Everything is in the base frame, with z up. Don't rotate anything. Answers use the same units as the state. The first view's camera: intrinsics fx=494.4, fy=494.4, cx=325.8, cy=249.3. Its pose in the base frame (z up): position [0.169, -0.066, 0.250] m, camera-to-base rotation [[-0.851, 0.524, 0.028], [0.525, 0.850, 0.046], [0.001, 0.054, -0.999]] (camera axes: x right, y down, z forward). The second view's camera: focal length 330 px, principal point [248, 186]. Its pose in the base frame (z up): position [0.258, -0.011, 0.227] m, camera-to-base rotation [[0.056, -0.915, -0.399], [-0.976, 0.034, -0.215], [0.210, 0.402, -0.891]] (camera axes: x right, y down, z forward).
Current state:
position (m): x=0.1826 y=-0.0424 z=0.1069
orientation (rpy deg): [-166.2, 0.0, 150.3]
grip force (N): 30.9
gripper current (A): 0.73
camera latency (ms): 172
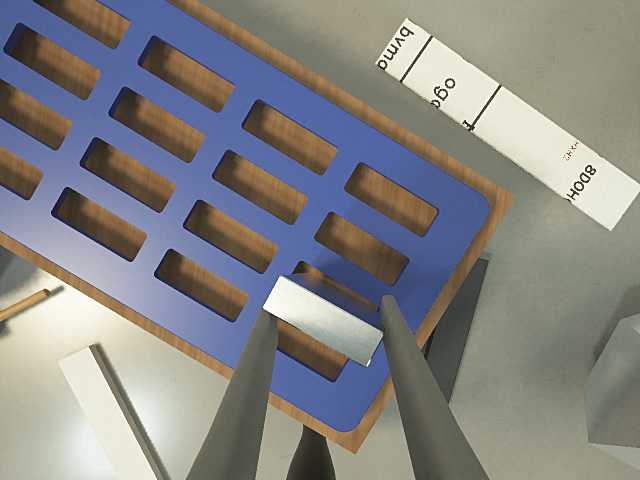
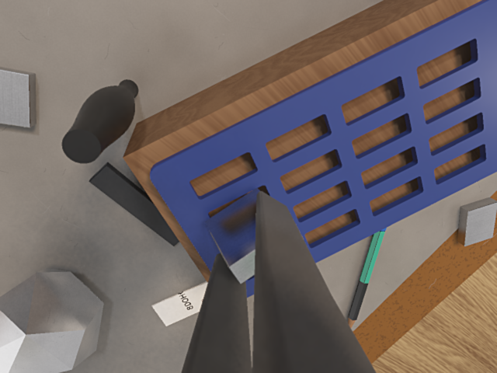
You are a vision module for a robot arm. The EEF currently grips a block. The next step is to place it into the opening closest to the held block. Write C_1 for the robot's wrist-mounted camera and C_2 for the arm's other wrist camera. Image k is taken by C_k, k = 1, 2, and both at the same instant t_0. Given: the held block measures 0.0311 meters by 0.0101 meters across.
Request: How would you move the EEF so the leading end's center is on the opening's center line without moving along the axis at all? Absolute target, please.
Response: x=0.1831 y=-0.0457 z=0.1069
